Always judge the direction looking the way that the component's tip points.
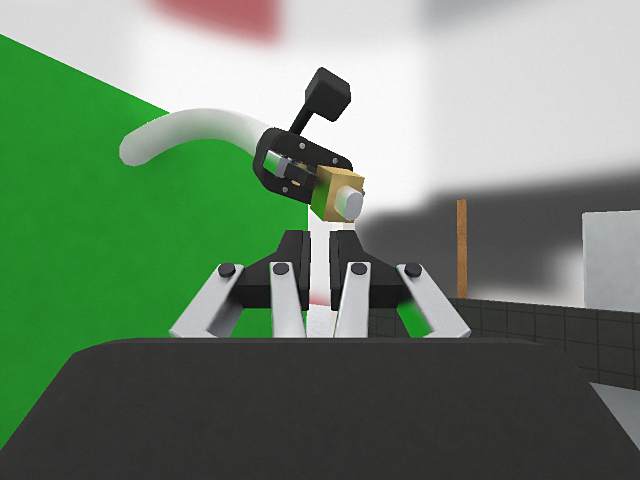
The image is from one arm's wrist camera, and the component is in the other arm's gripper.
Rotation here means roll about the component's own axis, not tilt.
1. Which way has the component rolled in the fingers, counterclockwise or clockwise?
Clockwise

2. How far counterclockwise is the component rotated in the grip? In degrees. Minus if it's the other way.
-13
